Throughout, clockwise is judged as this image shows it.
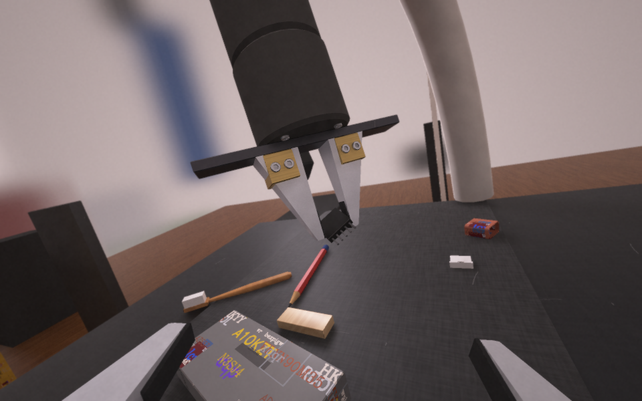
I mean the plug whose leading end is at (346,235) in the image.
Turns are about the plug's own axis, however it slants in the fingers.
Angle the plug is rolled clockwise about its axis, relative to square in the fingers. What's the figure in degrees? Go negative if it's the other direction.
-27

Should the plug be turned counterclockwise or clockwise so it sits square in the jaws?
Clockwise
